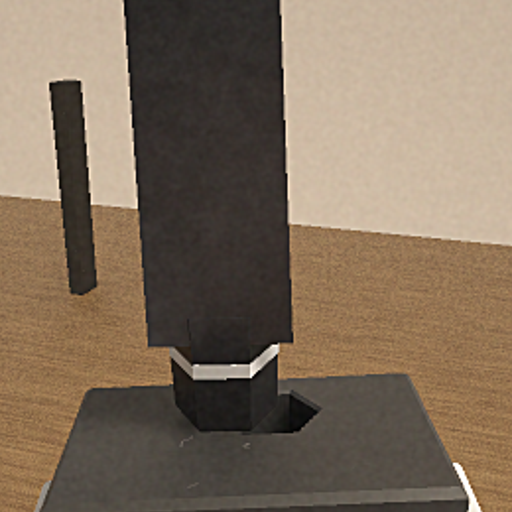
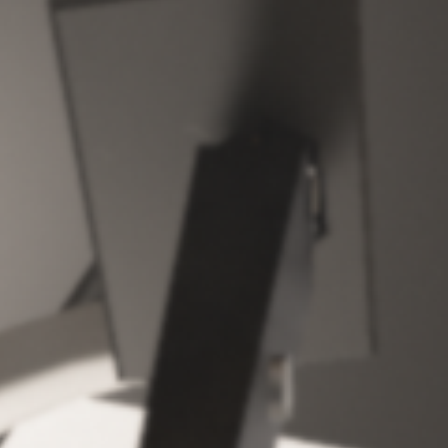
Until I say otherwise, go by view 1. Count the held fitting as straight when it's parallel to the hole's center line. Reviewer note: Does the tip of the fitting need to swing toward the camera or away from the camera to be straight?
The tip needs to swing 7° toward the camera.
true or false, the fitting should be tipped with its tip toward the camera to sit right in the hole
true
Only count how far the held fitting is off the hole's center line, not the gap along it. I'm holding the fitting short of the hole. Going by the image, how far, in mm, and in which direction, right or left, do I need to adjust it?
4.7 mm, right
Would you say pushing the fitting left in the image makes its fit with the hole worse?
Yes
